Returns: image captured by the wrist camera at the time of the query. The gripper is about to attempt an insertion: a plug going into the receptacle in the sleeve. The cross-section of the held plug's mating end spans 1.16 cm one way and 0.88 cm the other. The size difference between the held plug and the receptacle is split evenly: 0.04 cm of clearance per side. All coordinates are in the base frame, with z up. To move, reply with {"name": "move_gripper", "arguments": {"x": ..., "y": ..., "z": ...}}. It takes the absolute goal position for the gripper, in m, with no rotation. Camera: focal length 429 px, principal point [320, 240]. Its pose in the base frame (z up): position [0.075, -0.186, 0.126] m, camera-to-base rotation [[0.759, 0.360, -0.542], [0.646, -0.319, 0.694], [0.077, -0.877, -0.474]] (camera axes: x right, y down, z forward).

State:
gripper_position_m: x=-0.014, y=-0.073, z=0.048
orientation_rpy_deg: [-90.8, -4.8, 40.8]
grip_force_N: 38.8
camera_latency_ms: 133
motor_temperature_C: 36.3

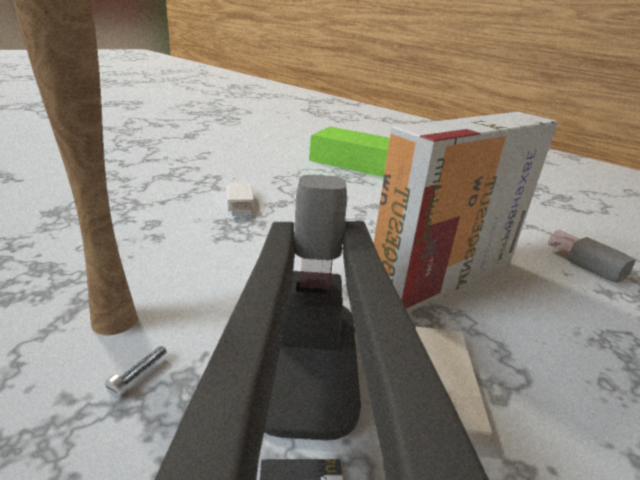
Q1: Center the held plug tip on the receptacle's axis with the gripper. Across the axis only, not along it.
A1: {"name": "move_gripper", "arguments": {"x": -0.014, "y": -0.075, "z": 0.048}}
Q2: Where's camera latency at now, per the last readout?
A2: 133 ms
